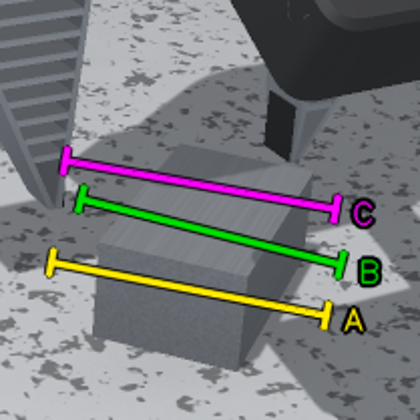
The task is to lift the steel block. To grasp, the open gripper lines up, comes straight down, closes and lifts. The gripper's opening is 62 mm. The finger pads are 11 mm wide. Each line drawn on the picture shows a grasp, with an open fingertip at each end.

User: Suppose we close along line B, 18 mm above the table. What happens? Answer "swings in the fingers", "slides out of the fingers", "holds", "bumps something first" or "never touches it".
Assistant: holds
